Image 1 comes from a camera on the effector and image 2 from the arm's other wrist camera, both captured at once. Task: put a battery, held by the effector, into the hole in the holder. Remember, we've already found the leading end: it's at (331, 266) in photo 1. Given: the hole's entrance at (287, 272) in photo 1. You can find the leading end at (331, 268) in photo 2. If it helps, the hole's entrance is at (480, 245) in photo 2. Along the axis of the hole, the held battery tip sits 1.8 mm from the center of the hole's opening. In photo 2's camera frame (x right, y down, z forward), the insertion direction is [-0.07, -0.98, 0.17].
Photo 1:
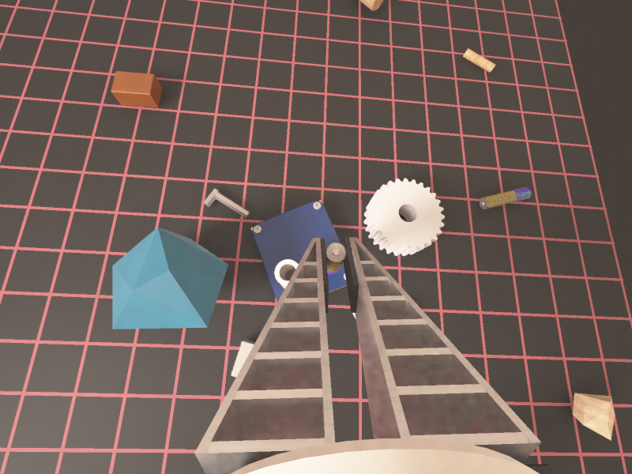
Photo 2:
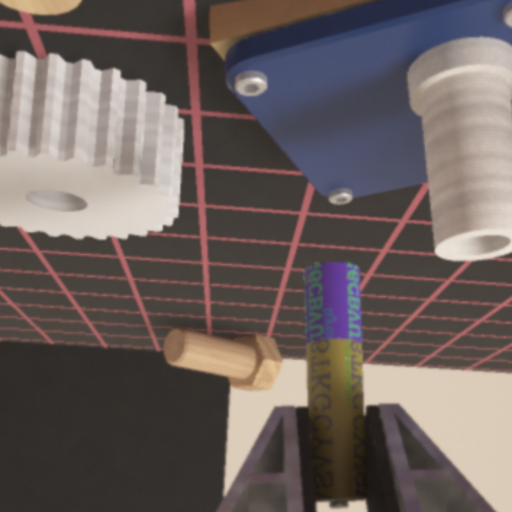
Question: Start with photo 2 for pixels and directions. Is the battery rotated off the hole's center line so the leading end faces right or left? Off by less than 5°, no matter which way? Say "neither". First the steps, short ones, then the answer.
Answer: Leading end at (331, 268)
30 mm back along its center line: (336, 425)
If it were straight, that would be at (343, 424)
The difference has a component of 7.8 px left
At about 5.4 px/mm, that's 7.8 / 5.4 = 1.4 mm
Its back end leans asin(1.4 / 30) = 3° that way, so its leading end points right
Answer: neither
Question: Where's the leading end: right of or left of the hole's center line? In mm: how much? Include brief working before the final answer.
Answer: Leading end at (331, 268), hole at (480, 245)
Gap along the axis ≈ 1.8 mm
Pushed straight in, it lands at (330, 259)
Its miss has a component of 150.7 px left
Scale that way ≈ 5.36 px/mm
Offset = 150.7 / 5.36 = 28.1 mm
Answer: 28.1 mm left
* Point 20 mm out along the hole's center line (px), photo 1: (283, 268)
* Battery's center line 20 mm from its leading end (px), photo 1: (333, 261)
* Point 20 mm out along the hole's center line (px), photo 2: (492, 349)
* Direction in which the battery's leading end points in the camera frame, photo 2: [-0.02, -0.99, 0.13]
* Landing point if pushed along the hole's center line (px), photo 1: (330, 266)
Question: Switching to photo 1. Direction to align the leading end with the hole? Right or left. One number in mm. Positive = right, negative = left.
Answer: -28.0
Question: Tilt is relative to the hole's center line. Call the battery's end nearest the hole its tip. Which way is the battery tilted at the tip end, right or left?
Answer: Left
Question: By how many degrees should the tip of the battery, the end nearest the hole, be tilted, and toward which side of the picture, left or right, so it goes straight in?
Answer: 2° to the right
